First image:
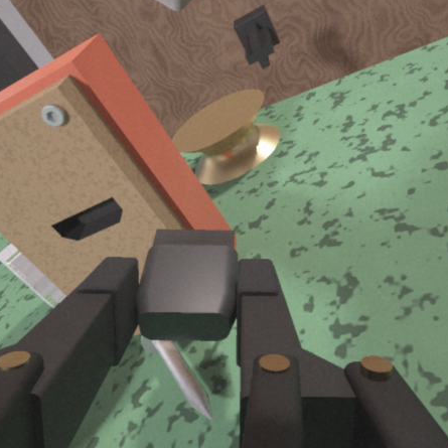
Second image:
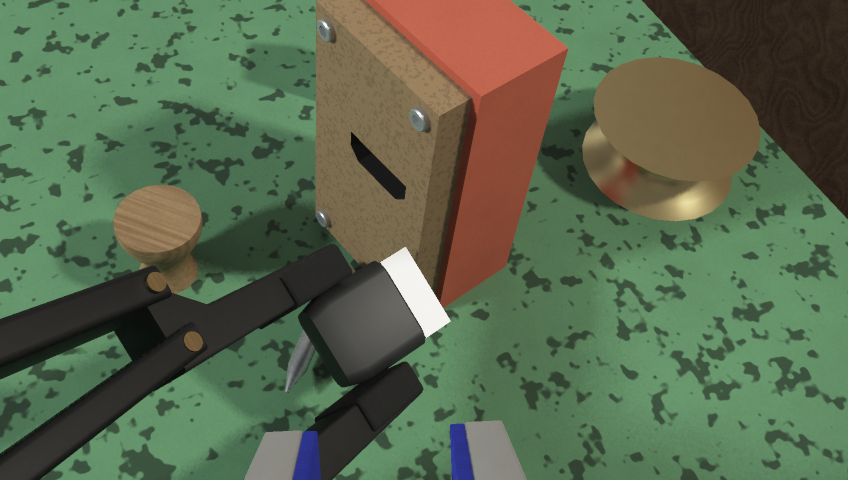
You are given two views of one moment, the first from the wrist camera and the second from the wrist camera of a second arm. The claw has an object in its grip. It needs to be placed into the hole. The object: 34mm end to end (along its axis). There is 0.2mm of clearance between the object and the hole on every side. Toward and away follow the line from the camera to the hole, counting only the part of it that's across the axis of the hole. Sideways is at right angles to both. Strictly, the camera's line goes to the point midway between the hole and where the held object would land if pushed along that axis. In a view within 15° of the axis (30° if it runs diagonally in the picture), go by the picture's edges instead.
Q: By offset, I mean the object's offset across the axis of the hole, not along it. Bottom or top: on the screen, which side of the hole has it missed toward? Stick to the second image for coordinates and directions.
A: bottom

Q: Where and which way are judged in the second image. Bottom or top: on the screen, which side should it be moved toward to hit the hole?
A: top

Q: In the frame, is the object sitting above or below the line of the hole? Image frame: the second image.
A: Below

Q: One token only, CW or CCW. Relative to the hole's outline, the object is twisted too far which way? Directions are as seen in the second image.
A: CW

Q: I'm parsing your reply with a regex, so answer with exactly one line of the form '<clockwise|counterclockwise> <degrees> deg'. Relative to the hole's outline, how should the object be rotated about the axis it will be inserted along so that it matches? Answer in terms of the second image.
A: counterclockwise 28 deg
